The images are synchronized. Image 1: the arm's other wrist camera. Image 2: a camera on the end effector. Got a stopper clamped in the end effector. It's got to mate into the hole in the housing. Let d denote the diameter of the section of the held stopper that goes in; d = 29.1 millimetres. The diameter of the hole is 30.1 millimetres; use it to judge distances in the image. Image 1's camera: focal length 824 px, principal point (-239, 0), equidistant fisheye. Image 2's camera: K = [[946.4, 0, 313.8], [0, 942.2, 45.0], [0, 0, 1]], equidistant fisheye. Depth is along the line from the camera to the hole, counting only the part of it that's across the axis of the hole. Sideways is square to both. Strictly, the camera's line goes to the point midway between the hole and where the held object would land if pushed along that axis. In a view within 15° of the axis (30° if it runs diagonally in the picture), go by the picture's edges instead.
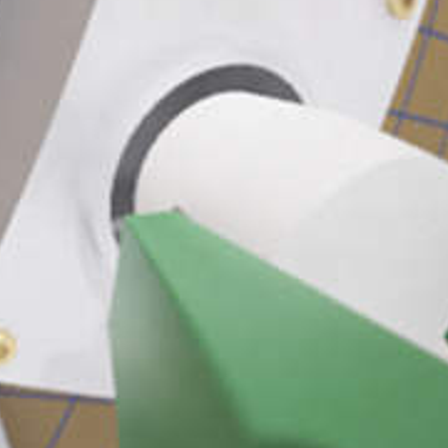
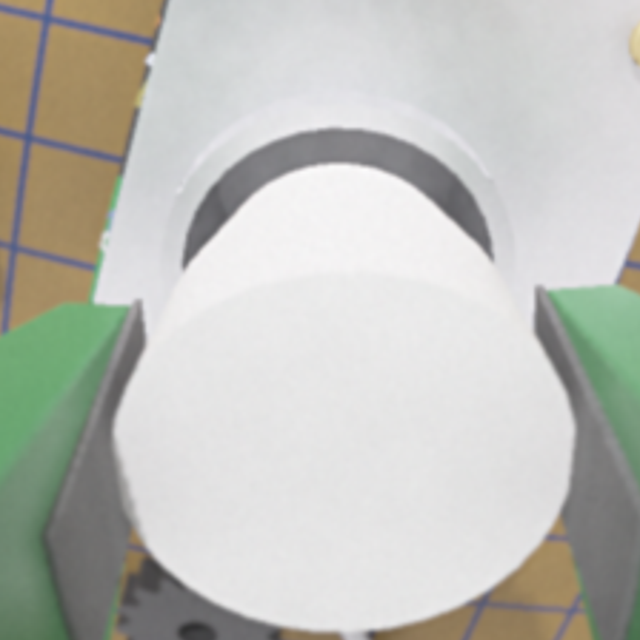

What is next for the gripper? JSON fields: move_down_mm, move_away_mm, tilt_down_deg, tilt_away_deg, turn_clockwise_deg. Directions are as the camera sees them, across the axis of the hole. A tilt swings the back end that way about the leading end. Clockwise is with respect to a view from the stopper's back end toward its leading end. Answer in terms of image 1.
{"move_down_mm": -0.2, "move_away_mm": -0.1, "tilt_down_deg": 0, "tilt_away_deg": 0, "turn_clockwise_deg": 0}
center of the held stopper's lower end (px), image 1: (217, 183)
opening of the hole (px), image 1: (217, 181)
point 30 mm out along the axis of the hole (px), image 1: (358, 301)
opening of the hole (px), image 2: (338, 276)
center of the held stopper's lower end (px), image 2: (338, 278)
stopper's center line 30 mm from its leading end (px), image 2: (344, 467)
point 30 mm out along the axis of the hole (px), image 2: (344, 463)
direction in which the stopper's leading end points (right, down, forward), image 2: [0.01, -0.20, 0.98]
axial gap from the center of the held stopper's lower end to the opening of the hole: 0.1 mm
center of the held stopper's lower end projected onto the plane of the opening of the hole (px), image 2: (338, 278)
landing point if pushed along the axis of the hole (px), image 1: (217, 182)
